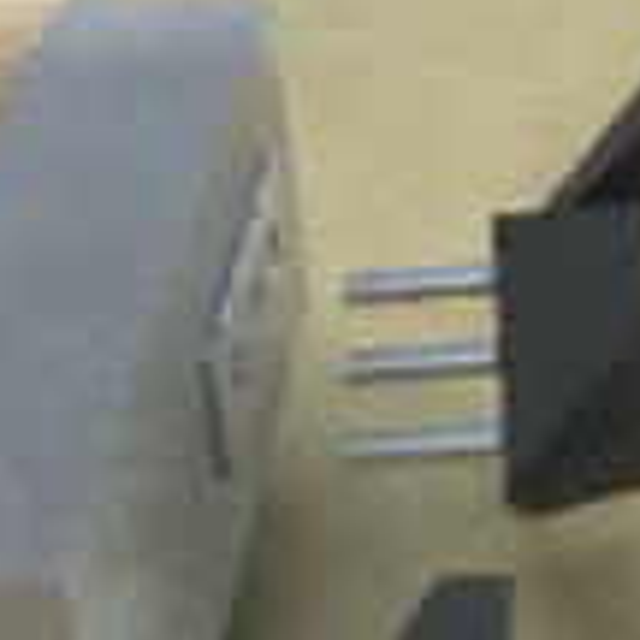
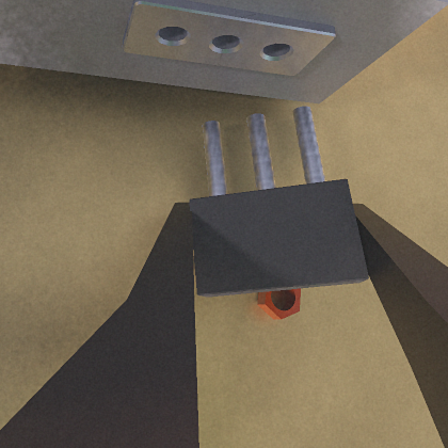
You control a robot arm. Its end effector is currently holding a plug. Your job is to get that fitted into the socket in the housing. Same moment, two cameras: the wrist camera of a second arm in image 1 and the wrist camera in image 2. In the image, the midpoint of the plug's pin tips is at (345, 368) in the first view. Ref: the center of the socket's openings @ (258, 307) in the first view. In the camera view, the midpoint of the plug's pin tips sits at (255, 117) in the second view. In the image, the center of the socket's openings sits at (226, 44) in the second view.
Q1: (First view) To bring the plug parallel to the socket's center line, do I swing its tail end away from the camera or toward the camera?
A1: toward
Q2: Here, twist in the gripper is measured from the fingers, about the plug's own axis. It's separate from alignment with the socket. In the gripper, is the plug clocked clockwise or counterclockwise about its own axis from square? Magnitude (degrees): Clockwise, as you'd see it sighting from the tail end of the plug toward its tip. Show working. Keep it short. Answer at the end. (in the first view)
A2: Across its tip, its midline runs from (344, 275) to (346, 465)
Square in the fingers, that would run from (347, 287) to (342, 454)
So it's rolled about 12° counterclockwise
So: 12° counterclockwise
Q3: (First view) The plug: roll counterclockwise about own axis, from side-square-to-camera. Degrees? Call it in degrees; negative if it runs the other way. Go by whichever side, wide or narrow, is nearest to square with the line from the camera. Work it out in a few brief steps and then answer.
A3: Across its tip, its midline runs from (344, 275) to (346, 465)
Square to the camera, that would run from (338, 263) to (352, 472)
So it's rolled about 25° clockwise
So: -25
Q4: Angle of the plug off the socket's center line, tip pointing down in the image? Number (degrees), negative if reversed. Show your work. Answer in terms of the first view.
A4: Tip at (345, 368)
30 mm back along its center line: (566, 351)
If it were straight, that would be at (566, 369)
The difference has a component of 17.3 px up in the image
At about 7.41 px/mm, that's 17.3 / 7.41 = 2.3 mm
Its tail end leans asin(2.3 / 30) = 4° that way, so its tip points down in the image
So: 4
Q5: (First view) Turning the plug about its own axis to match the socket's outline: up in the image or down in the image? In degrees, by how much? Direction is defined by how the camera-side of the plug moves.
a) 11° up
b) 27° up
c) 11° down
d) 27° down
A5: b
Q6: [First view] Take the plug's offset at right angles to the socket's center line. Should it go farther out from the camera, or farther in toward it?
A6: Farther in toward the camera, 26.1 mm.
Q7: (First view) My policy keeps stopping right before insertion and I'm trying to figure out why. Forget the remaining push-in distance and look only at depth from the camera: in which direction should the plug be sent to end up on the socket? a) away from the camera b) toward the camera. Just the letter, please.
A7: b
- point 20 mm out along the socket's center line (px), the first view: (420, 308)
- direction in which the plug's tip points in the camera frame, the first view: [-1.00, 0.07, -0.01]
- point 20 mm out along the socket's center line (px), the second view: (228, 129)
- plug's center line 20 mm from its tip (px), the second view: (266, 190)
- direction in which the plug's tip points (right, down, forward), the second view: [-0.08, -0.92, 0.37]
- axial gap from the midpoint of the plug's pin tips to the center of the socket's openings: 6.4 mm
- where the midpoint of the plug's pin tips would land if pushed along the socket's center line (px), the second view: (254, 95)
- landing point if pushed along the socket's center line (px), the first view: (298, 367)
